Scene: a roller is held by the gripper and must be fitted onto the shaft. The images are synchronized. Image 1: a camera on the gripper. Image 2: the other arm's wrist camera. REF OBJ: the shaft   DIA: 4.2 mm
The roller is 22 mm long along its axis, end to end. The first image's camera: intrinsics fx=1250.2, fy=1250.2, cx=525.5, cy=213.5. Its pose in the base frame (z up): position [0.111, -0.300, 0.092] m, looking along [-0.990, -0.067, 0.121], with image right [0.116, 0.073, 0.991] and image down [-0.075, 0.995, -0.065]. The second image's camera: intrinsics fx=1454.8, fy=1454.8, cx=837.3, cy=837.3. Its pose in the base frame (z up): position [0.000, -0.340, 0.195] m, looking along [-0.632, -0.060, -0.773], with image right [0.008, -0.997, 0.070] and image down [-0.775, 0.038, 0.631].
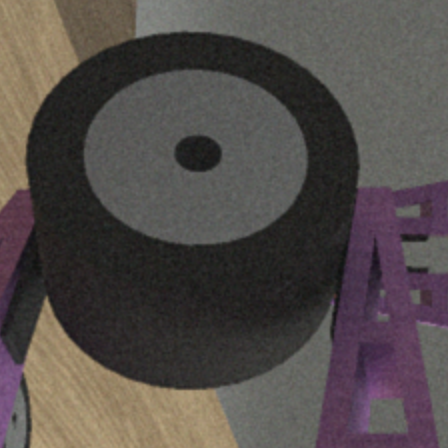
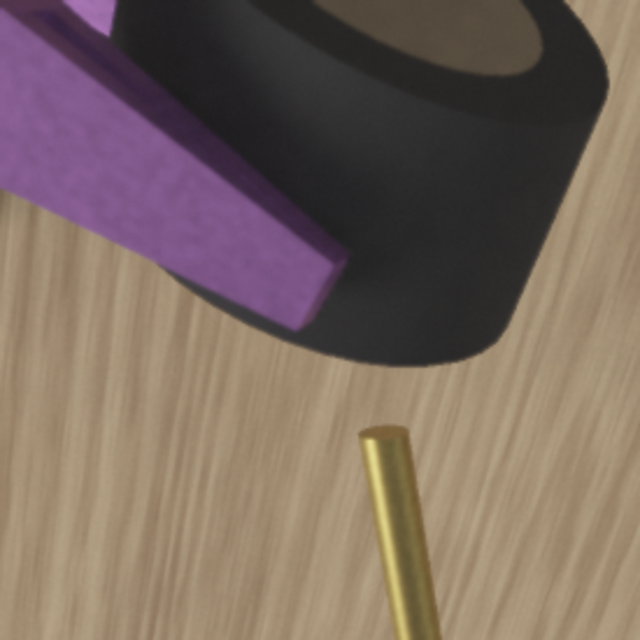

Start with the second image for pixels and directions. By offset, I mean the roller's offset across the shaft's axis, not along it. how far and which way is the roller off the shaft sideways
2.8 mm left
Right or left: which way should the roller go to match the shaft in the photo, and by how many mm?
Right, 2.8 mm
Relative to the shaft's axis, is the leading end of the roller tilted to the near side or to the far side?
Far side
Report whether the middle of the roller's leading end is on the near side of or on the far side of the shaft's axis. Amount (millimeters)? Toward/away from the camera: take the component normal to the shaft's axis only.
Far side, 1.7 mm
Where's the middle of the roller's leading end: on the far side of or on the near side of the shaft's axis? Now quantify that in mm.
Far side, 1.7 mm
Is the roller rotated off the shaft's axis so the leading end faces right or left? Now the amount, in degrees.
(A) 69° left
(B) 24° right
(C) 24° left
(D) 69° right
C
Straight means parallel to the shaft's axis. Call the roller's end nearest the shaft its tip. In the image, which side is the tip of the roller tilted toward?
Left
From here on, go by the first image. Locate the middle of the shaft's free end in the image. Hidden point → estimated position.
[233, 242]
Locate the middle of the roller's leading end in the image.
[194, 264]
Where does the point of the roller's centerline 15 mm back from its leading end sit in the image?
[197, 190]
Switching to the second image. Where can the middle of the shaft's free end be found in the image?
[383, 432]
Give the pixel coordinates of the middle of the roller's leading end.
[313, 233]
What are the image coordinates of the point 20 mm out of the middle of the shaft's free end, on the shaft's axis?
[340, 178]
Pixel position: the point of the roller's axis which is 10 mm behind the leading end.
[348, 121]
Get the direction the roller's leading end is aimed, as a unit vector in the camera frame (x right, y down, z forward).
[-0.50, 0.58, 0.64]
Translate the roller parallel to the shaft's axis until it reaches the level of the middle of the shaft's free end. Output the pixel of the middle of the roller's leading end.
[348, 429]
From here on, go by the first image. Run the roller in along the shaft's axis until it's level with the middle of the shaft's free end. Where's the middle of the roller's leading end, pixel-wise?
[227, 267]
